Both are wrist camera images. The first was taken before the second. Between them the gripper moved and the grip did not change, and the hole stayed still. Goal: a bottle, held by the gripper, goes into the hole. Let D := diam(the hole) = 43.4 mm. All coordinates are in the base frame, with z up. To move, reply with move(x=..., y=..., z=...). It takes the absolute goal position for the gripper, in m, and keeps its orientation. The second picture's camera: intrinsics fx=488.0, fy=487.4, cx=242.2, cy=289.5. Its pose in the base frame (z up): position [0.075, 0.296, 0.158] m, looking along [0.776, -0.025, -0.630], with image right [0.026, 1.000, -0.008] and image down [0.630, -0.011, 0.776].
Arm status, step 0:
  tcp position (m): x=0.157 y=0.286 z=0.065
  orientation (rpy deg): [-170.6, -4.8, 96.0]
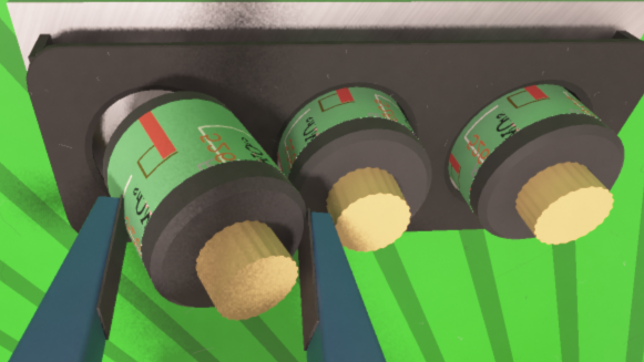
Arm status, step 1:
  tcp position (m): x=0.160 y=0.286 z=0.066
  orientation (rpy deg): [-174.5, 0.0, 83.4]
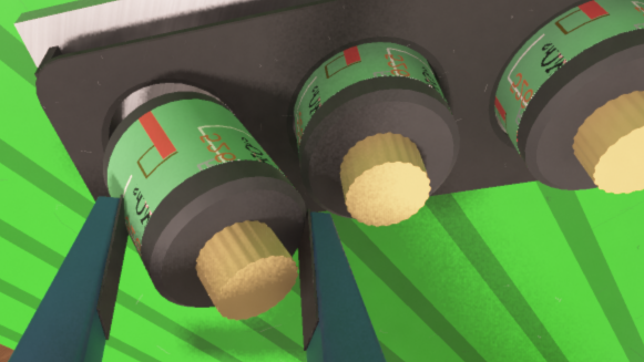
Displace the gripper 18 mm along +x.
move(x=0.178, y=0.286, z=0.066)
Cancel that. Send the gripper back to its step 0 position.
move(x=0.157, y=0.286, z=0.065)
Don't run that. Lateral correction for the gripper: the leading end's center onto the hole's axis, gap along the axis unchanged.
move(x=0.167, y=0.285, z=0.066)
